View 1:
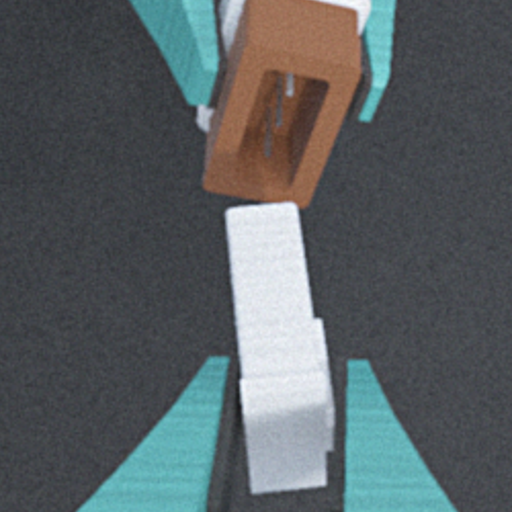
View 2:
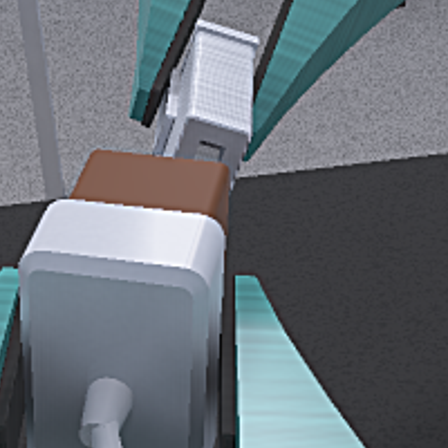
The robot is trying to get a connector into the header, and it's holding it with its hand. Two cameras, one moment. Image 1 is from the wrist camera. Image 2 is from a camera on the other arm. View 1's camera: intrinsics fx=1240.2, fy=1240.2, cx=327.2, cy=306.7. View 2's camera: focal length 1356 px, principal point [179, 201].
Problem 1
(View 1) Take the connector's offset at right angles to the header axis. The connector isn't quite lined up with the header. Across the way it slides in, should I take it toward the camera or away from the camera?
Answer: toward
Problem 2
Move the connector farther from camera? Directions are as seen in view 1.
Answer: No
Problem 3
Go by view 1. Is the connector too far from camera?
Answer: Yes
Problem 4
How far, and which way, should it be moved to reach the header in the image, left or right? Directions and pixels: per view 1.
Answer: 1.4 mm right
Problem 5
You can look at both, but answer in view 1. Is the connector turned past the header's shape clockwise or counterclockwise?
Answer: counterclockwise
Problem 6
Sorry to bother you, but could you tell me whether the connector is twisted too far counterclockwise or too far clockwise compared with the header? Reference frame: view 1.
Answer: Counterclockwise
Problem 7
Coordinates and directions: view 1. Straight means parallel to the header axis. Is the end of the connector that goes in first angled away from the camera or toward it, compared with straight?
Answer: toward
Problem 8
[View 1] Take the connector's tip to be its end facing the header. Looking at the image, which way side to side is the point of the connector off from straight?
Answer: Left
